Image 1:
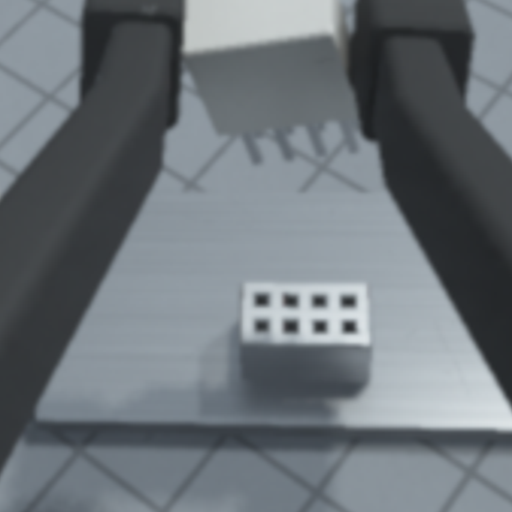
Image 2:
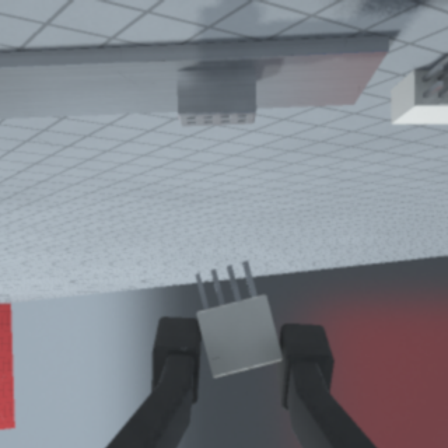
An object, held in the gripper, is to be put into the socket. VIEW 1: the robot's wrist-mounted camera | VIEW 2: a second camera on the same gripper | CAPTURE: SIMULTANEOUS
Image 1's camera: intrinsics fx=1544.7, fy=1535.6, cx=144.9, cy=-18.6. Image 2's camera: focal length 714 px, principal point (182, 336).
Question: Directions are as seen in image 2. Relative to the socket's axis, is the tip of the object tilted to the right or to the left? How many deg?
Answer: 13° left

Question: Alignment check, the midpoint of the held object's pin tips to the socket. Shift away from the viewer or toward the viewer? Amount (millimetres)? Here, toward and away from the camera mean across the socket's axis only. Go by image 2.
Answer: 4 mm toward

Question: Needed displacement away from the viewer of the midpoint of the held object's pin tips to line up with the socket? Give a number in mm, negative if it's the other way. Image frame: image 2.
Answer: -4
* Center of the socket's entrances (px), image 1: (305, 313)
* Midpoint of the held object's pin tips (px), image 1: (305, 141)
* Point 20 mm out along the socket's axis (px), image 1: (306, 223)
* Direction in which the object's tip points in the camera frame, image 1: [0.29, 0.65, 0.70]
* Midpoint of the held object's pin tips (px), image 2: (221, 268)
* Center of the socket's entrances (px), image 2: (217, 120)
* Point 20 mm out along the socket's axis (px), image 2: (219, 216)
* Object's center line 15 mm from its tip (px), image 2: (238, 335)
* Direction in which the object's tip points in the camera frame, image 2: [-0.25, -0.97, -0.01]
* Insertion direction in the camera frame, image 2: [-0.03, -1.00, -0.02]
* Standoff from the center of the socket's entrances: 31 mm
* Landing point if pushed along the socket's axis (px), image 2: (217, 124)
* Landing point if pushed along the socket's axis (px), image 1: (304, 287)

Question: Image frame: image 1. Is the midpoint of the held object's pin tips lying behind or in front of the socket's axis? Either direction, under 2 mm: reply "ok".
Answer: Behind

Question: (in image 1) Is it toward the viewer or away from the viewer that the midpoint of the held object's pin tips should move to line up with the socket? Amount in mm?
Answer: 4 mm toward

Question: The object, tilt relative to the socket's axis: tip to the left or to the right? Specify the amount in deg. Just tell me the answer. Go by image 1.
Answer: 13° right

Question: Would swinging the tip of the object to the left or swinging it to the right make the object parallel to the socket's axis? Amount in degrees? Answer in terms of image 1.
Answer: 13° left
